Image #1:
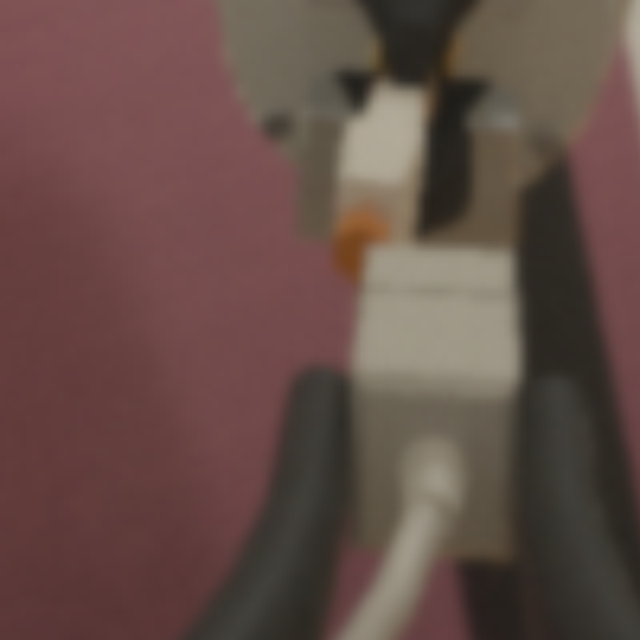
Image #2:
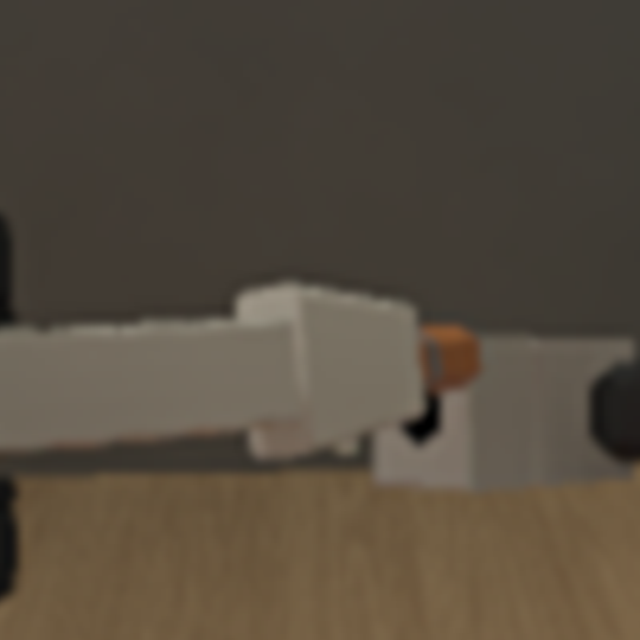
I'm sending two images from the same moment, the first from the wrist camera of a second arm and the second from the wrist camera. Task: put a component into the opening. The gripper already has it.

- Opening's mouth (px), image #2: (419, 413)
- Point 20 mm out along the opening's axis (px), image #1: (440, 232)
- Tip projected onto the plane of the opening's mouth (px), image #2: (479, 358)
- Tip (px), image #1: (357, 255)
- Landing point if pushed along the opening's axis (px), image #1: (356, 264)
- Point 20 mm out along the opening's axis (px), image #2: (243, 417)

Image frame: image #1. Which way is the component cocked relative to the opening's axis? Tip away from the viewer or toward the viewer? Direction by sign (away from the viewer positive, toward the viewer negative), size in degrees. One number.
-4

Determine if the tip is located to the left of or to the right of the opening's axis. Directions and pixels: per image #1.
Left

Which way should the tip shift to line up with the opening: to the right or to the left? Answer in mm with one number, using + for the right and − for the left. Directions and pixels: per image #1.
7.7
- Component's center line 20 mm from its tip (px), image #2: (274, 372)
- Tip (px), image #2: (462, 357)
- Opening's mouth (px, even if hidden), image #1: (437, 323)

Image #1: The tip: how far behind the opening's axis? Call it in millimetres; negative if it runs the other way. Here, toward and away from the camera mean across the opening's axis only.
-4.4
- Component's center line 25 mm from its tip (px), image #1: (382, 171)

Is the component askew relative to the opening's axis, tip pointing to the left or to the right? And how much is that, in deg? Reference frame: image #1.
3 deg left

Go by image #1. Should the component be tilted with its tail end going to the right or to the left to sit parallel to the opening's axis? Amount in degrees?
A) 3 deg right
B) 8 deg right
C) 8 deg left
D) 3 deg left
D
